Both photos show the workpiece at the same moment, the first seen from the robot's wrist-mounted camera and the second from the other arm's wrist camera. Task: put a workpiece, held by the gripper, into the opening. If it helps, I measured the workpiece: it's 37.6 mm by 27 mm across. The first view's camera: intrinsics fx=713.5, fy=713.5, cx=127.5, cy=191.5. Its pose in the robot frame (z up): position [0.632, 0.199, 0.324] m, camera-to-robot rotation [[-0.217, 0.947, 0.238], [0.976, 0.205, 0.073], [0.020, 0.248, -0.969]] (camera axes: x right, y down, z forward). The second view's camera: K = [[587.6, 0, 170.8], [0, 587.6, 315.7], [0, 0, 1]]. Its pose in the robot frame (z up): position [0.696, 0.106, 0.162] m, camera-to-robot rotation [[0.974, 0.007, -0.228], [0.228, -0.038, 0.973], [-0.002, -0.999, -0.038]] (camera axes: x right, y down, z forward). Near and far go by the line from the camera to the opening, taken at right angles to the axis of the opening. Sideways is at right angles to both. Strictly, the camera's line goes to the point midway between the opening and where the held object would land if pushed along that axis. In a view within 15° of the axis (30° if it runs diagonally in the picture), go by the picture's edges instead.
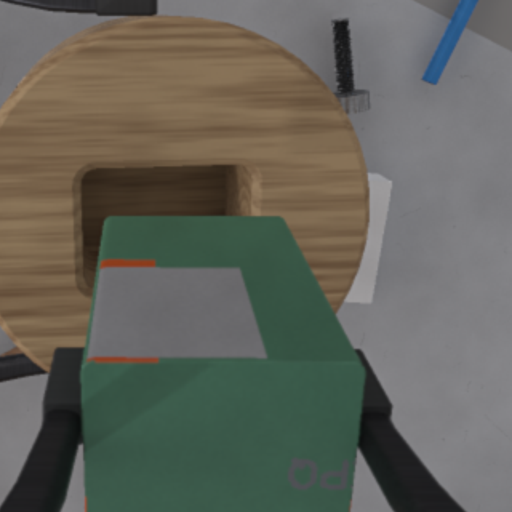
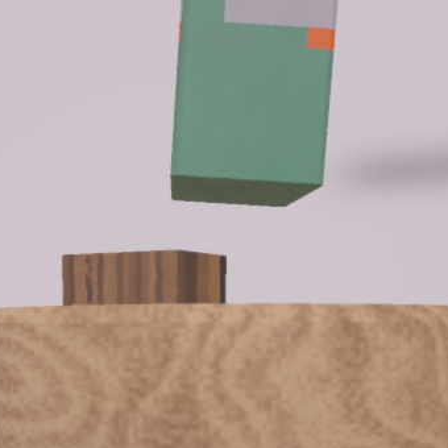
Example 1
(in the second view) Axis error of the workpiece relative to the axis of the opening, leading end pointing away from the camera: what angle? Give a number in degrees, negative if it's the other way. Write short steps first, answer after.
Leading end at (236, 194)
30 mm back along its center line: (247, 43)
If it were straight, that would be at (235, 49)
The difference has a component of 6.1 px towards the camera
At about 2.31 px/mm, that's 6.1 / 2.31 = 2.6 mm
Its tail end leans asin(2.6 / 30) = 5° that way, so its leading end points away from the camera
So: 5
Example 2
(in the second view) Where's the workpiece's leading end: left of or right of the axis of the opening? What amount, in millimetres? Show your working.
Leading end at (236, 194), opening at (226, 311)
Gap along the axis ≈ 24.2 mm
Pushed straight in, it lands at (236, 311)
Its miss has a component of 10.8 px right
Scale that way ≈ 4.95 px/mm
Offset = 10.8 / 4.95 = 2.2 mm
So: 2.2 mm right
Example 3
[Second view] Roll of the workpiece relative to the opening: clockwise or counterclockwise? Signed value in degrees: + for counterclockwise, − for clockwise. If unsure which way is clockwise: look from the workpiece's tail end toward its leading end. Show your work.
Across its leading end, its midline runs from (170, 190) to (302, 198)
Matched to the opening, that would run from (170, 190) to (302, 198)
So it's rolled about 0°
So: 0
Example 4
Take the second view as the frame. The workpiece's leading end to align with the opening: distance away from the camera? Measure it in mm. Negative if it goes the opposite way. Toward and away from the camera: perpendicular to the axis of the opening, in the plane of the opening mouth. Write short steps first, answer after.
The second view: leading end at (236, 194), opening at (226, 311)
The first view: leading end at (193, 275), opening at (167, 230)
Let g be the gap along the axis, d the offset away from the second view's camera, and s the offset to the right in the second view
s ≈ 2.2 mm
In the second view it looks 24.1 mm out along the axis: 1.0 g - 0.02 d = 24.1
In the first view it looks 1.3 mm across the axis (right is positive): 0.88 d - 0.47 s = 1.3
Solving: g = 24.2 mm, d = 2.7 mm
So: -2.7
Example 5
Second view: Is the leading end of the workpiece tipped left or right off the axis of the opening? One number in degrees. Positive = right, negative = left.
-4
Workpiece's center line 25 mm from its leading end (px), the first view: (202, 334)
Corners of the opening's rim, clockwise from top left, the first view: (80, 170), (254, 165), (250, 287), (83, 293)
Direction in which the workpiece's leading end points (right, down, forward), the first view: [0.02, -0.31, 0.95]
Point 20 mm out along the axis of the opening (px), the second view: (225, 212)
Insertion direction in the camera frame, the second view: [0.00, 1.00, -0.01]
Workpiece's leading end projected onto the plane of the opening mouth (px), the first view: (177, 239)
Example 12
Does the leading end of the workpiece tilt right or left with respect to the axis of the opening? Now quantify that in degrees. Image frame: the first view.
6° right
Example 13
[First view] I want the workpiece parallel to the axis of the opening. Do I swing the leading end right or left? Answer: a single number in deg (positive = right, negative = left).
-6
